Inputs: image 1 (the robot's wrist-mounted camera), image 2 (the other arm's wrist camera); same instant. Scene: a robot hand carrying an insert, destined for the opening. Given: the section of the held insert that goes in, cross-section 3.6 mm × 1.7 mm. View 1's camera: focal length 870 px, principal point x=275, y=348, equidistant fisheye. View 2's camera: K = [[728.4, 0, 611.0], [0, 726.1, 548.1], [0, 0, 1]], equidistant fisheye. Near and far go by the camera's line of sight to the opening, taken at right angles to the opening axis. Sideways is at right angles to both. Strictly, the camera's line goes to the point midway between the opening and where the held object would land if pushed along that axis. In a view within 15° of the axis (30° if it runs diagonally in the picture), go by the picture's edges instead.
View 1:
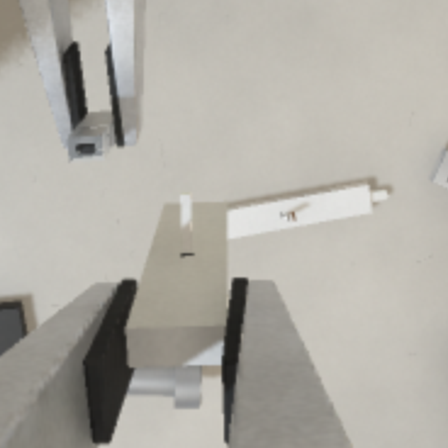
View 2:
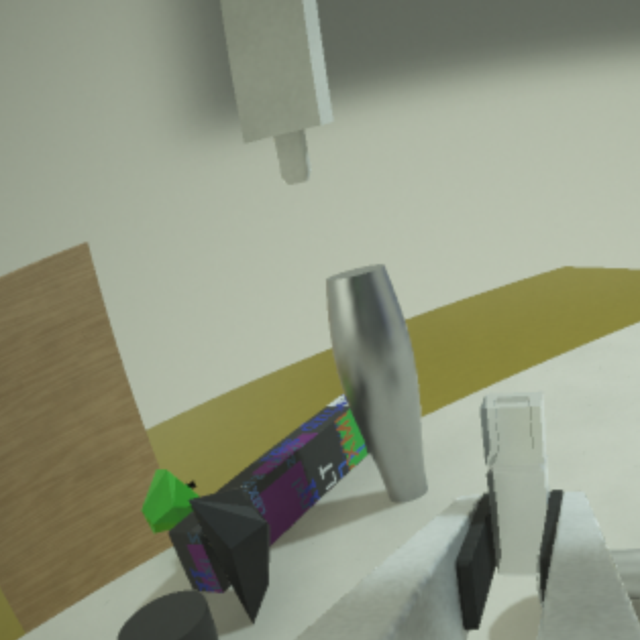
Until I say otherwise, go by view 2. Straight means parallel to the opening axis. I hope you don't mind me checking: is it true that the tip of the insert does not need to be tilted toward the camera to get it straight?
No
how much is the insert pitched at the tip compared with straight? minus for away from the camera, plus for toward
-5°
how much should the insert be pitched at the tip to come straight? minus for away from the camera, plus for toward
+5°
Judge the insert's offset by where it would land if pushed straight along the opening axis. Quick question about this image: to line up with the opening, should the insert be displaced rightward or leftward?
It should be displaced rightward.
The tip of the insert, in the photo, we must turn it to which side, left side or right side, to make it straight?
left
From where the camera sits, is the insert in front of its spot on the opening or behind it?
behind
